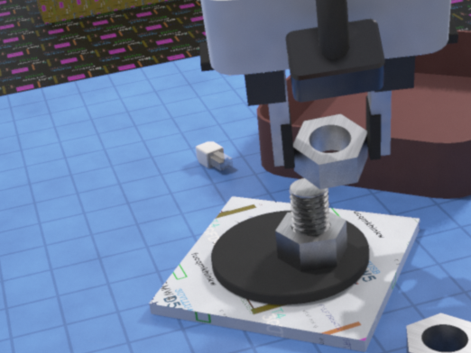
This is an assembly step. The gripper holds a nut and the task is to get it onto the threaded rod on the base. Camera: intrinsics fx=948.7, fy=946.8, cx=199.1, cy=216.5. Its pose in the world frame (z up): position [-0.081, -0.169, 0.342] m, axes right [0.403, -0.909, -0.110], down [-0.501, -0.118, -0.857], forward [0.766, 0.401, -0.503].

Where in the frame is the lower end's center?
[331, 164]
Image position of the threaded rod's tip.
[308, 186]
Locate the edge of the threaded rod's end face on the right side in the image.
[326, 185]
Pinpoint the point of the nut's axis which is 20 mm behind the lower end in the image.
[330, 139]
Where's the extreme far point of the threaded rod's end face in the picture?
[308, 177]
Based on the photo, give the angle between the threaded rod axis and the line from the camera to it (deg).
61°
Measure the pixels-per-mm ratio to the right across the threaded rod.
1.7
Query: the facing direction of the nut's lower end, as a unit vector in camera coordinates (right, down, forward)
[0.13, 0.68, 0.72]
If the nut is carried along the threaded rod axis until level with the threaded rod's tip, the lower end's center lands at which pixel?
[332, 185]
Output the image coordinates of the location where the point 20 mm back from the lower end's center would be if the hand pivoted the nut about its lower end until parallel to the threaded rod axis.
[329, 133]
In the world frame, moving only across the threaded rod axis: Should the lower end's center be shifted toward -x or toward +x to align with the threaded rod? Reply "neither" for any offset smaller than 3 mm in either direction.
-x
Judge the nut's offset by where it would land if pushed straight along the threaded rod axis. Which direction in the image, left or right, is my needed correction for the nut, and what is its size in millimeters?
Left, 14 mm
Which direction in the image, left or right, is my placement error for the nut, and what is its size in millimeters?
Right, 14 mm
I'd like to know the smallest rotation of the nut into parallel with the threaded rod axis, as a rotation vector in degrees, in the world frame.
[-5, 15, 0]
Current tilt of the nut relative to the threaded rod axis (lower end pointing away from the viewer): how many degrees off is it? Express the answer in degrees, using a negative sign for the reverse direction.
+16
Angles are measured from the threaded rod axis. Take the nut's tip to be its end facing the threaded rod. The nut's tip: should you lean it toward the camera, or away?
toward
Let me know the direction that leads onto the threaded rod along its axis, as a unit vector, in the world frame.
[0.00, 0.00, -1.00]
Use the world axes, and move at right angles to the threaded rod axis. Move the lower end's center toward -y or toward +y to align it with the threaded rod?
+y
